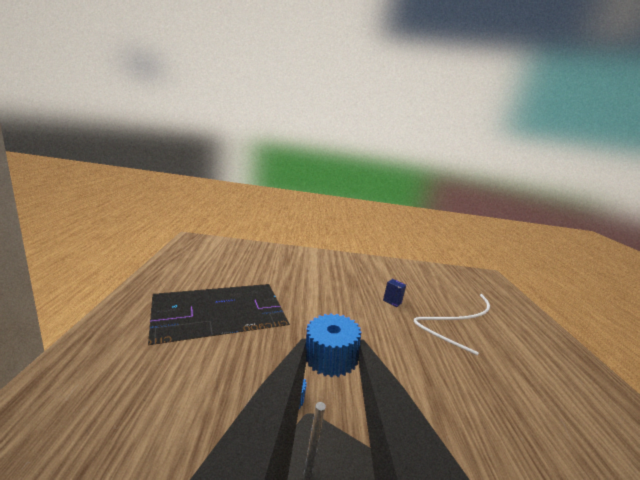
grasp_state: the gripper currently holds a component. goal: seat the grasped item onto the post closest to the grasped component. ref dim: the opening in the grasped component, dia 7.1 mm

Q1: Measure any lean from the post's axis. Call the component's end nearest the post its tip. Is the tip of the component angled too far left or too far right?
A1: Too far right
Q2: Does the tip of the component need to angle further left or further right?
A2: Further left
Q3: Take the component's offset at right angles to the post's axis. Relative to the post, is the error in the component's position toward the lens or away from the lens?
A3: Away from the lens
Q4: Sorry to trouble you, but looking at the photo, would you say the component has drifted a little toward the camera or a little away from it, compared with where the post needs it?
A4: away
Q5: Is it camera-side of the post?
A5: No.
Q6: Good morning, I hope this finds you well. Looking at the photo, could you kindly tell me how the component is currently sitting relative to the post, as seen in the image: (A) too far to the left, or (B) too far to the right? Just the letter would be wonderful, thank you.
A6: B
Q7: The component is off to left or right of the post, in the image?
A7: Right
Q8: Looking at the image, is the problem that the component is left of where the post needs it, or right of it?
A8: It's right of it.
